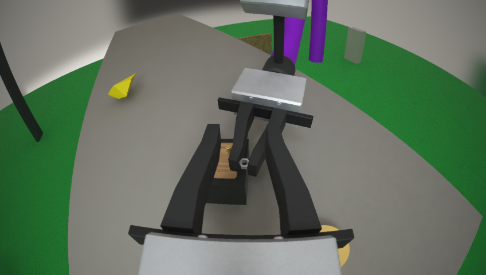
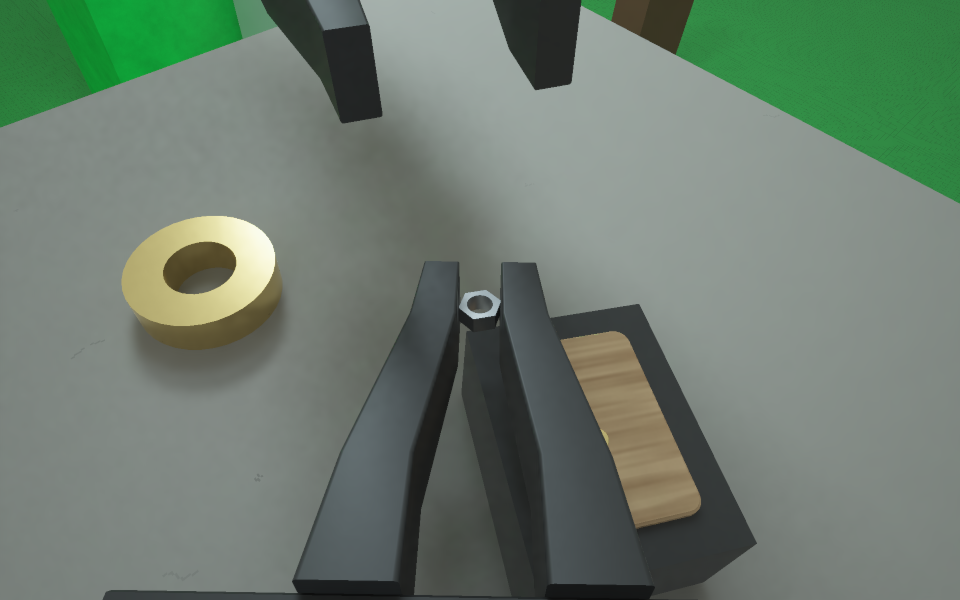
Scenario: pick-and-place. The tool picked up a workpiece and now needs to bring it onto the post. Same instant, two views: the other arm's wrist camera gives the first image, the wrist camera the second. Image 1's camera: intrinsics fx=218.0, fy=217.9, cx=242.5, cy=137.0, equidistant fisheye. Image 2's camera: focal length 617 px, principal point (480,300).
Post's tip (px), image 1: (228,147)
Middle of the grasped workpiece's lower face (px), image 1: (244,165)
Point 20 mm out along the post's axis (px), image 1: (226,133)
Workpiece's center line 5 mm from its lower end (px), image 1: (244,162)
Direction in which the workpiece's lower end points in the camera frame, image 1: [0.04, 0.64, 0.77]
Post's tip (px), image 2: (597,438)
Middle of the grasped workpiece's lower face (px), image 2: (479,318)
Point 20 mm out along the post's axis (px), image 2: (617,398)
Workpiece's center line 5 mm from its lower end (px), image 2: (479,304)
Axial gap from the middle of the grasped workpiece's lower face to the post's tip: 8.5 mm
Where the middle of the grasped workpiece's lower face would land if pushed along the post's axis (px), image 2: (477,336)
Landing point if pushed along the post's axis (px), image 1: (245,170)

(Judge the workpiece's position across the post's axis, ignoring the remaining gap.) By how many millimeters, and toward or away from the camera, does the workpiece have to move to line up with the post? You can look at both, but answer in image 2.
19.6 mm toward the camera.

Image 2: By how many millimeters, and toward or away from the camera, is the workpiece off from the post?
19.6 mm away from the camera.

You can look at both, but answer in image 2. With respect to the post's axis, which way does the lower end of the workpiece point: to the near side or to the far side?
Near side

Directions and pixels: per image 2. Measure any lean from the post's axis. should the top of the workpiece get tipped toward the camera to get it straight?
yes

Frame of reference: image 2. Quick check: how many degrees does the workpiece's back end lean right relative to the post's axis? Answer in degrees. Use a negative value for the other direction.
-5

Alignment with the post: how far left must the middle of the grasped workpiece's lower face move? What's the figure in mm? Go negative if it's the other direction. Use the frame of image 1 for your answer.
+15.6

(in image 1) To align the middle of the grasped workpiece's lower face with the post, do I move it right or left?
Left

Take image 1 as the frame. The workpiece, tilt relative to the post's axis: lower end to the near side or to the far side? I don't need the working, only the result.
Far side

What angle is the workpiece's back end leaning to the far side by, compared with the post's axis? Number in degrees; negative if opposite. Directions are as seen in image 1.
-9
